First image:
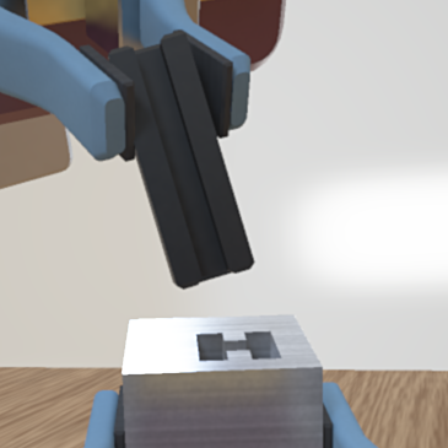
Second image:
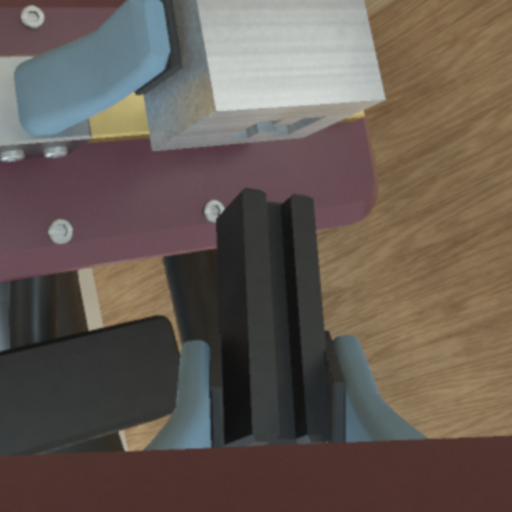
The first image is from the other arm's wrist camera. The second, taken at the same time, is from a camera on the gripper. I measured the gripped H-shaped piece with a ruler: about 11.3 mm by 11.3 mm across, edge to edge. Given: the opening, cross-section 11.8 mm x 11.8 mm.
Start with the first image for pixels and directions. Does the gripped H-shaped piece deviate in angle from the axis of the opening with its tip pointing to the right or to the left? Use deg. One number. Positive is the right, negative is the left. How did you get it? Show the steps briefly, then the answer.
Tip at [213, 278]
30 mm back along its center line: [154, 81]
If it were straight, that would be at [208, 67]
The difference has a component of 56.2 px to the left
At about 7.03 px/mm, that's 56.2 / 7.03 = 8.0 mm
Its back end leans asin(8.0 / 30) = 15° that way, so its tip points to the right
Final answer: 15
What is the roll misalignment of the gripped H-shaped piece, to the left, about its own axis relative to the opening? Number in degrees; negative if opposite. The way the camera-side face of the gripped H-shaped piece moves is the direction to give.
-4
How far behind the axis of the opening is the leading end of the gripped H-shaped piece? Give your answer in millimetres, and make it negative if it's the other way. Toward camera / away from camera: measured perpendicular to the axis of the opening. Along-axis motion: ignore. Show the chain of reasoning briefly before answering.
The first image: tip at [213, 278], opening at [236, 345]
The second image: tip at [263, 203], opening at [274, 128]
Let g be the gap along the axis, d the offset away from the first image's camera, and s the offset to the right in the first image
s ≈ -3.2 mm
In the first image it looks 9.6 mm out along the axis: 0.94 g + 0.35 d + 0.01 s = 9.6
In the second image it looks -3.8 mm across the axis (right is positive): 0.58 d + 0.81 s = -3.8
Solving: g = 11.0 mm, d = -2.1 mm
Final answer: -2.1
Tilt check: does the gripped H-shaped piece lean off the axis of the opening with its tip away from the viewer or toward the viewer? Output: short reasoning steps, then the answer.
If it were straight, the gripped H-shaped piece would be seen about 75° from end-on
It's seen about 86° from end-on
Its back end leans 86 - 75 = 11° away from the viewer, so its tip points toward the viewer
Final answer: Toward
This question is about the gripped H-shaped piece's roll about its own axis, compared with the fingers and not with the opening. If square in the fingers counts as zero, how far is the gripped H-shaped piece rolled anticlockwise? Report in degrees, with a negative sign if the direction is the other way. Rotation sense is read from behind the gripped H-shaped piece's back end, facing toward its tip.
-21
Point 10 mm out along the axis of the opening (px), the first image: [235, 281]
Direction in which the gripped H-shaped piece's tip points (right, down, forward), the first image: [0.29, 0.96, -0.03]
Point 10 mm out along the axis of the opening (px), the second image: [287, 192]
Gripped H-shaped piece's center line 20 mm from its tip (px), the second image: [270, 335]
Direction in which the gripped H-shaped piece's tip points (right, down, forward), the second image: [-0.04, -0.89, 0.46]
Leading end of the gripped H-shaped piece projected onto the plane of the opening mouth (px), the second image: [250, 133]
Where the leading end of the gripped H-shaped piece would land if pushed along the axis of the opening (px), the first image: [215, 350]
